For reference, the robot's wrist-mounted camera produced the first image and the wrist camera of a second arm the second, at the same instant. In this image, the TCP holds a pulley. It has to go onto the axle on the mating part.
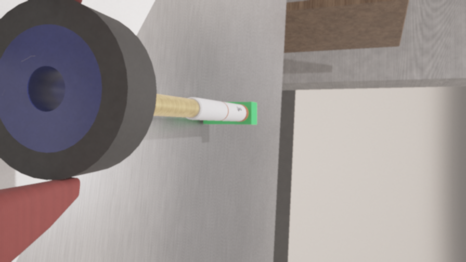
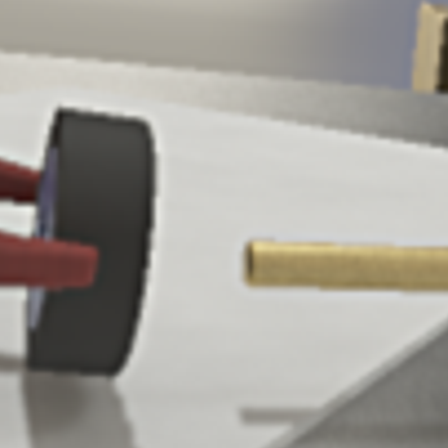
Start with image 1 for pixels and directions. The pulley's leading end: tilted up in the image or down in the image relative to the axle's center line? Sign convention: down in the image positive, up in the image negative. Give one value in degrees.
0
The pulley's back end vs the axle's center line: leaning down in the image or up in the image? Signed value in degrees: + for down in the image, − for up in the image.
0
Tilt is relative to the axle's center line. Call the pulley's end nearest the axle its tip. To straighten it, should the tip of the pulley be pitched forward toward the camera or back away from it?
The tip should be pitched forward toward the camera.
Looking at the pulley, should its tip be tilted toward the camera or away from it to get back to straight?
toward
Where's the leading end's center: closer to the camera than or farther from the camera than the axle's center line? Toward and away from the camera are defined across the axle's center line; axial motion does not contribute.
Closer
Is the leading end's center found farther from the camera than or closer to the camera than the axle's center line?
Closer
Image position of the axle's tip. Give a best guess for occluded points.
[123, 101]
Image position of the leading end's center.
[85, 93]
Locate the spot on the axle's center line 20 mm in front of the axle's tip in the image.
[81, 97]
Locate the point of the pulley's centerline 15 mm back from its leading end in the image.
[47, 89]
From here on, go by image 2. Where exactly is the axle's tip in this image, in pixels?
[245, 263]
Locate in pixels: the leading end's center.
[131, 248]
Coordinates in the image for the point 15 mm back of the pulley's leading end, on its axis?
[45, 238]
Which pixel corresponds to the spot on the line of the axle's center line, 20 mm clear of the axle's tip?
[133, 260]
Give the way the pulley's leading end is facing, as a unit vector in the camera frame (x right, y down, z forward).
[0.94, 0.11, 0.32]
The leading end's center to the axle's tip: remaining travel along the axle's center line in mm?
20 mm
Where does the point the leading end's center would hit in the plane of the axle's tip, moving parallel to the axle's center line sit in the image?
[244, 252]
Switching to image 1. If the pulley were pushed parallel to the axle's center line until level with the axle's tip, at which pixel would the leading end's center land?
[128, 98]
